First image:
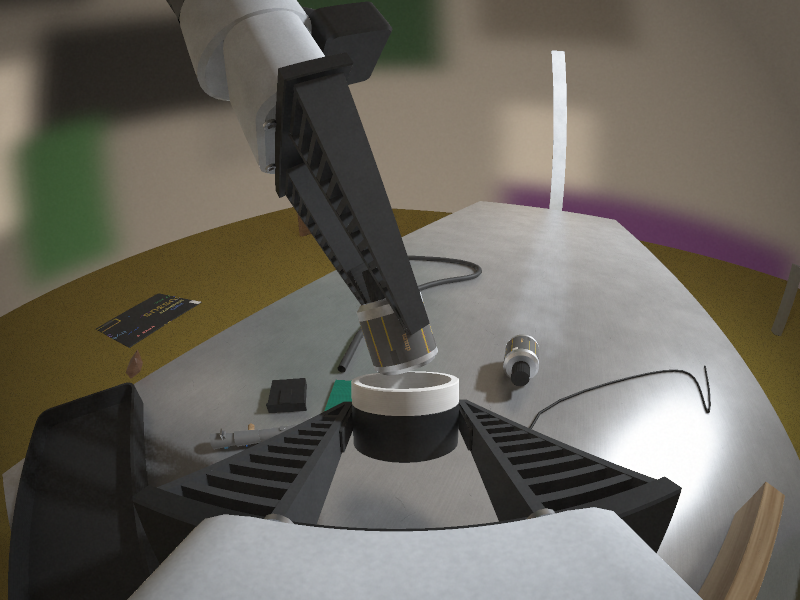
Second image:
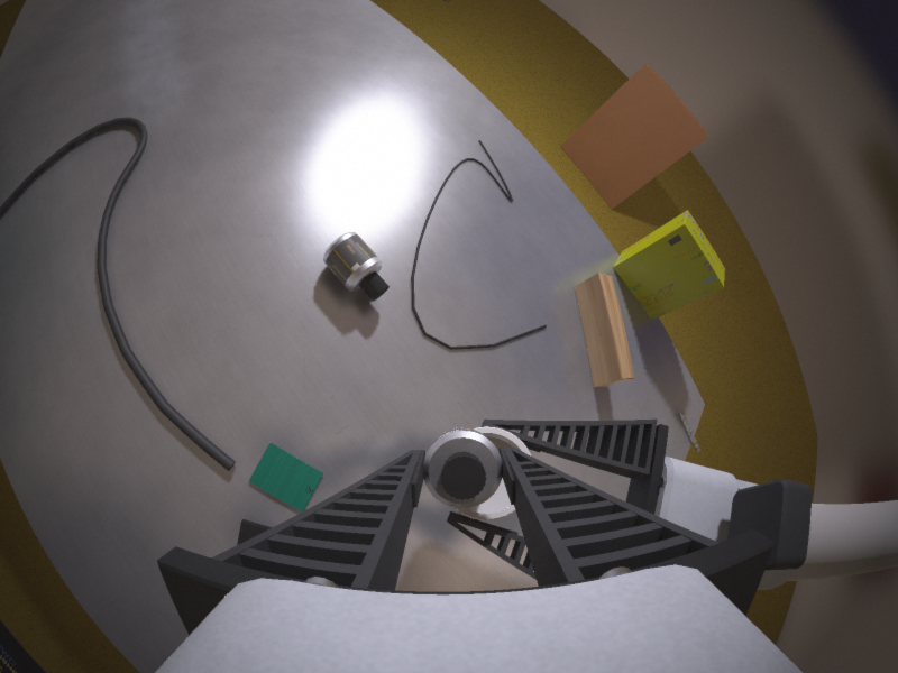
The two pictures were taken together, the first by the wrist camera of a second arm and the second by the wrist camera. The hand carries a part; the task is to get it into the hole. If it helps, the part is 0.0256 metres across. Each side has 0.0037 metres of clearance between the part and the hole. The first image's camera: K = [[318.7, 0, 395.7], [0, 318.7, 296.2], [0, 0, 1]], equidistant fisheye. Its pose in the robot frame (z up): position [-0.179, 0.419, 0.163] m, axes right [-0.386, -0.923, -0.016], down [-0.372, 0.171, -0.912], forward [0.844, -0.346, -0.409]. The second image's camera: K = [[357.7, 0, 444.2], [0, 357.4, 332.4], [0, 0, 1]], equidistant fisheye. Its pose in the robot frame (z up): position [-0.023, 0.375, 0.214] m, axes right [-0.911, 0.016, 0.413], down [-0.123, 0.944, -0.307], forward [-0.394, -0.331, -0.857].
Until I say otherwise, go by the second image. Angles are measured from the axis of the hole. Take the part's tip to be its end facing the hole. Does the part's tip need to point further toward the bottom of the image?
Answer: Yes
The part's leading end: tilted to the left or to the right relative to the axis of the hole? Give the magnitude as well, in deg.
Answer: 0 degrees
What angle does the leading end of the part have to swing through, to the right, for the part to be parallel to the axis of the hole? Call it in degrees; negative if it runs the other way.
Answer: 0
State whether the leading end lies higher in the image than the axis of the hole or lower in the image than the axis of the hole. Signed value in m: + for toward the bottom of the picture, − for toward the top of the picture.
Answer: -0.0049
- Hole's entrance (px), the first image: x=405, y=379
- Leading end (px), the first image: x=407, y=364
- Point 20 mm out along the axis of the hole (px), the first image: x=404, y=323
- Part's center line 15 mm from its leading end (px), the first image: x=396, y=328
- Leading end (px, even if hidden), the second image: x=462, y=459
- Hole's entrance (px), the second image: x=487, y=472
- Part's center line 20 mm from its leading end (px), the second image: x=462, y=467
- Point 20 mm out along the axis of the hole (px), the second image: x=491, y=465
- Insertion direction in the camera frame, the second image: [0.05, 0.50, 0.87]
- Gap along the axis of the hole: 0.0039 m
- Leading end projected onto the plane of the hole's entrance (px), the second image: x=462, y=461
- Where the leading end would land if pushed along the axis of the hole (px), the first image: x=407, y=374
